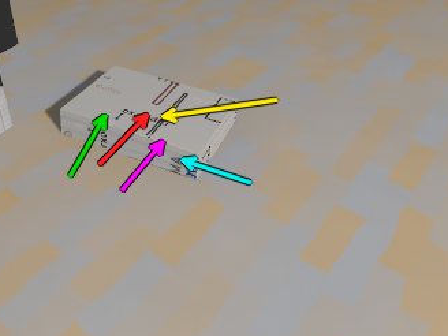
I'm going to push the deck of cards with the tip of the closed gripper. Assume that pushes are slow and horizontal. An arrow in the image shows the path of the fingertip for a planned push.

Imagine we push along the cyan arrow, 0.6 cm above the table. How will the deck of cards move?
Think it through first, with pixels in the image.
The push goes from (249, 182) to (183, 160).
In the image, it goes mostly left.
The center of mass is at (150, 116).
The push's line passes below the center of mass.
Pushing left, below the center of mass, turns it clockwise.
Answer: It slides, and turns clockwise by about 10° (seen from above).
